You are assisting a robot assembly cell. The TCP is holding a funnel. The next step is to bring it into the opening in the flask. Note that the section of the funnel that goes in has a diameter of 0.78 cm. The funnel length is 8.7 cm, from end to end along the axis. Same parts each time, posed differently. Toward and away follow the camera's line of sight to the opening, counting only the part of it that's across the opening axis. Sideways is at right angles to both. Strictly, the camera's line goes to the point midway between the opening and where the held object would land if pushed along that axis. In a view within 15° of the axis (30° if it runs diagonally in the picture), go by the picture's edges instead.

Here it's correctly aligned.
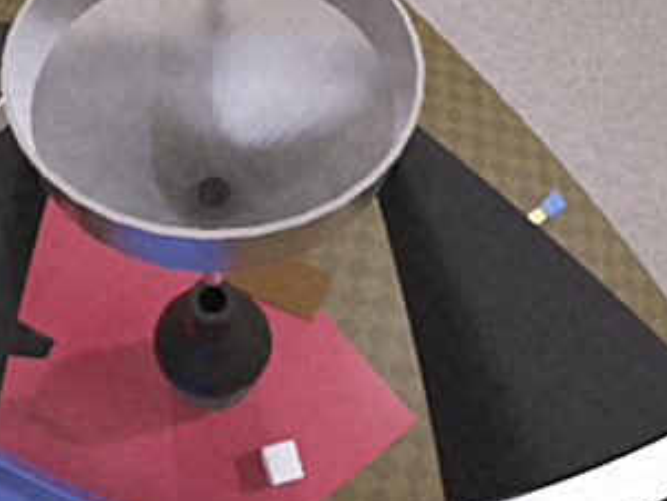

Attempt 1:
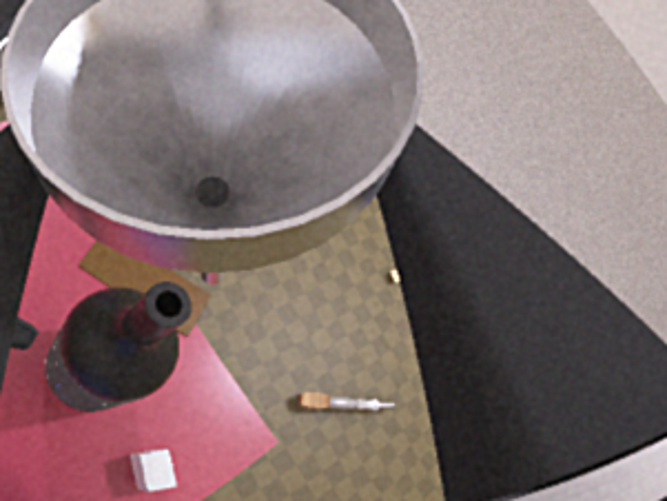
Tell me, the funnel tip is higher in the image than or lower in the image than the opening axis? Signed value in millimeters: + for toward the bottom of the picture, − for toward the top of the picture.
+0.3
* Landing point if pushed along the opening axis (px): (173, 305)

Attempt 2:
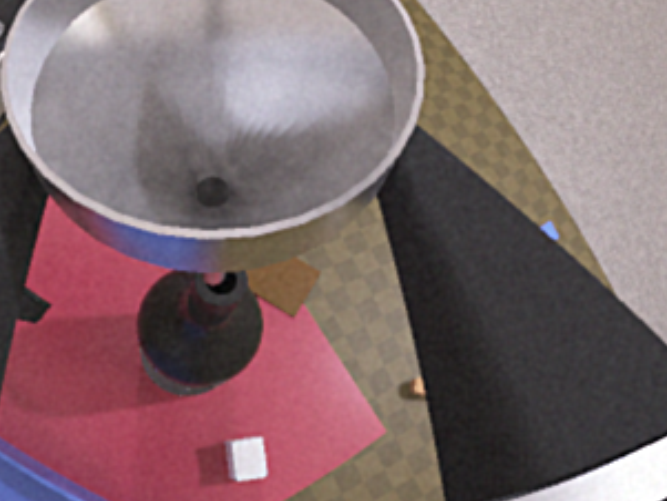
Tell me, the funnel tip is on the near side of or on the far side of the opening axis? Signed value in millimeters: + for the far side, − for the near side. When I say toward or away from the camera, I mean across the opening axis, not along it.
-2.8
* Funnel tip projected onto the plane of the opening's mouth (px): (208, 284)

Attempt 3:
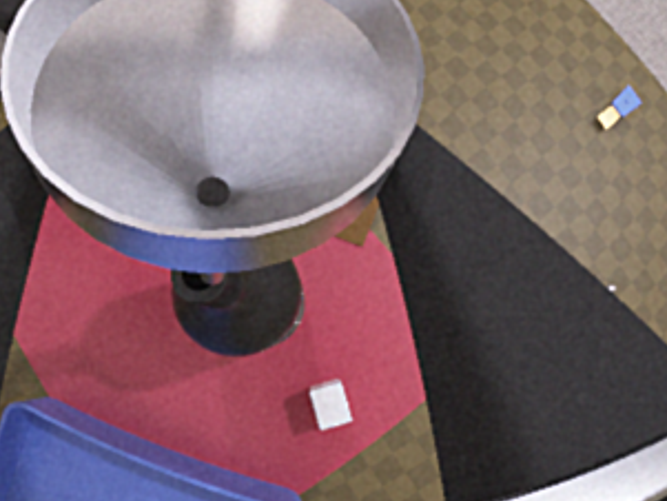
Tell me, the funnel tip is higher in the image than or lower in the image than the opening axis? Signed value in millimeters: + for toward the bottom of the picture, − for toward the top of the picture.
-0.1
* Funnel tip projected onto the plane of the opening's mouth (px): (214, 274)

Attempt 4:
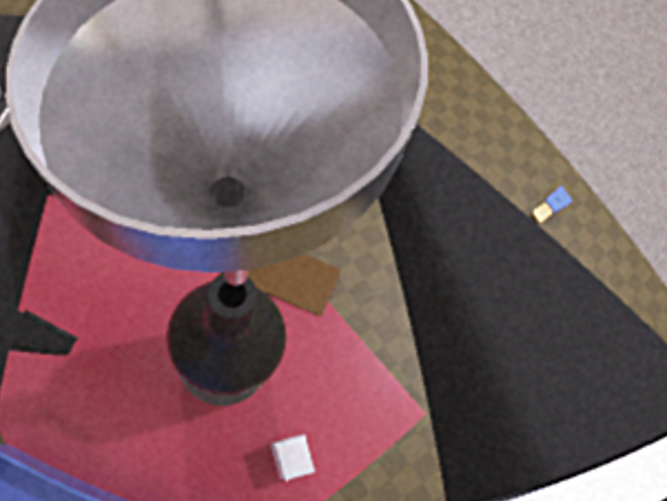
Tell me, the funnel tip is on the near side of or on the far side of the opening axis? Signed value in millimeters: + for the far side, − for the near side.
-1.4
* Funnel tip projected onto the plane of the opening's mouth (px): (232, 298)

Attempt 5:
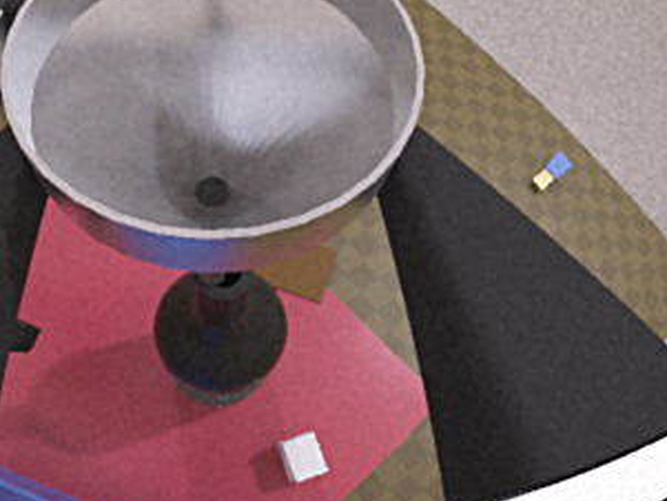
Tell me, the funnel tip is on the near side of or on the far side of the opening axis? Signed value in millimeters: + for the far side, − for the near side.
-0.6
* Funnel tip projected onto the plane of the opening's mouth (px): (212, 273)

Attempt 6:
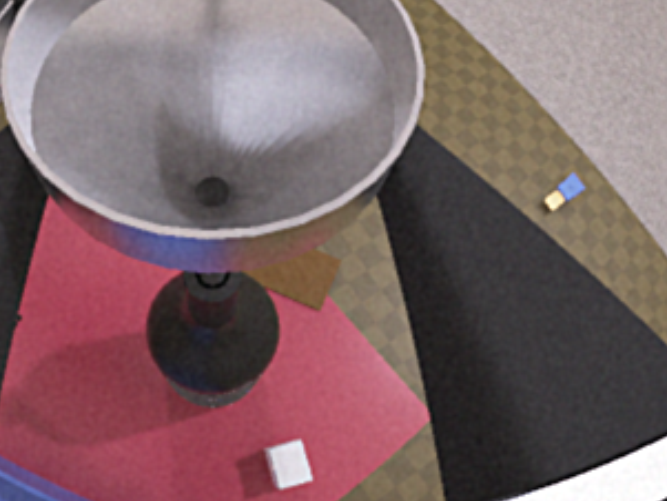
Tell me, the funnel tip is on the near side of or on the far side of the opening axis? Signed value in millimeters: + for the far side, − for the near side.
0.0
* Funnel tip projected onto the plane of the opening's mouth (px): (212, 273)

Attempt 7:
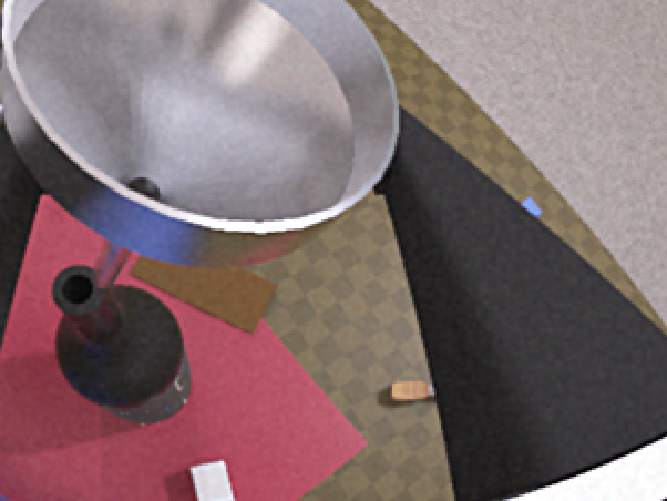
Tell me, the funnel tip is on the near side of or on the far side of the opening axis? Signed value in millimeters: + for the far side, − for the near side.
-5.7
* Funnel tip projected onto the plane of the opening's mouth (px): (111, 291)
